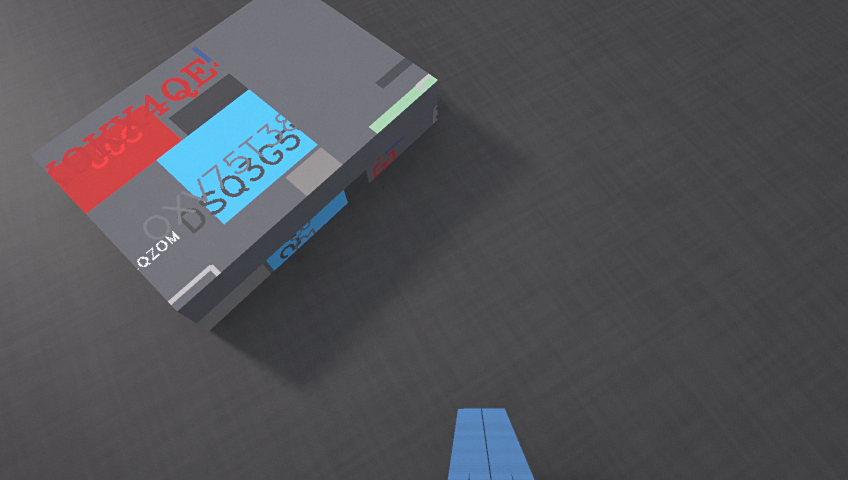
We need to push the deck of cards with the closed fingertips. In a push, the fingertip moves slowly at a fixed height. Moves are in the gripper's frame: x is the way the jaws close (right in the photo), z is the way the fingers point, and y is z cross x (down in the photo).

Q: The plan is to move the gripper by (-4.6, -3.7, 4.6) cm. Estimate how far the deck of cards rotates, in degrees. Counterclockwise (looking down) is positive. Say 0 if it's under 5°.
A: 0

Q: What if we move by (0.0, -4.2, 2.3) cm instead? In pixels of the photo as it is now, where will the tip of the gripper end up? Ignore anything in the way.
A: (475, 175)

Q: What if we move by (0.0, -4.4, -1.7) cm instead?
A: (510, 259)

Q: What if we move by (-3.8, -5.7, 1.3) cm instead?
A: (258, 113)
